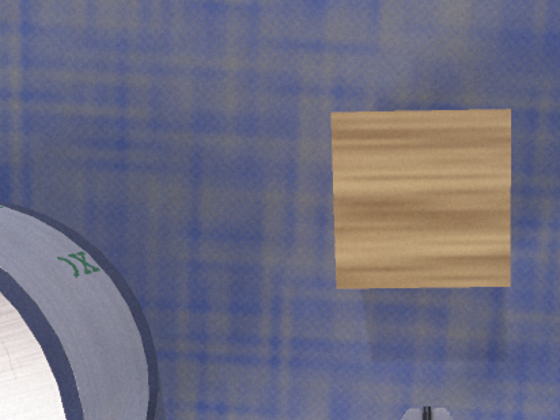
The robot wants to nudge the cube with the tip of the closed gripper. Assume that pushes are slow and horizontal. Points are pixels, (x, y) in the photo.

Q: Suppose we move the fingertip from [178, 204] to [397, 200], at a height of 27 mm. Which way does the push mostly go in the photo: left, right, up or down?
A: right

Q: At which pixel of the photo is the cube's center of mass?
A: [422, 196]

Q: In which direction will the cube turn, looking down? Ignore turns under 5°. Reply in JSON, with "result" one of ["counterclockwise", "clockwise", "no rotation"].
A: {"result": "no rotation"}
